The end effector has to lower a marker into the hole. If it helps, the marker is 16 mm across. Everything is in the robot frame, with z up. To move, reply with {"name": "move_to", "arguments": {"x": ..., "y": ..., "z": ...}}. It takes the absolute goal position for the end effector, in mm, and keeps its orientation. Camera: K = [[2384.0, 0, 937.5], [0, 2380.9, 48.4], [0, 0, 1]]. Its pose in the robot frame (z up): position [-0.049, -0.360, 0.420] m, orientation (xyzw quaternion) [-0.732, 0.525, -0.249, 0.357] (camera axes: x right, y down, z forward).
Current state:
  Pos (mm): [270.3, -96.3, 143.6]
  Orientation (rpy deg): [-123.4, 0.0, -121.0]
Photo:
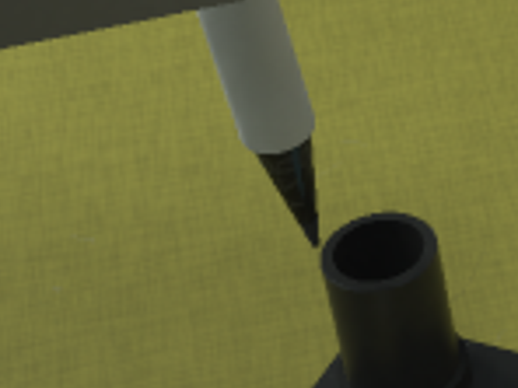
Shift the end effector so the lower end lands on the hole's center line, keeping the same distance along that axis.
{"name": "move_to", "arguments": {"x": 281.0, "y": -104.5, "z": 143.6}}
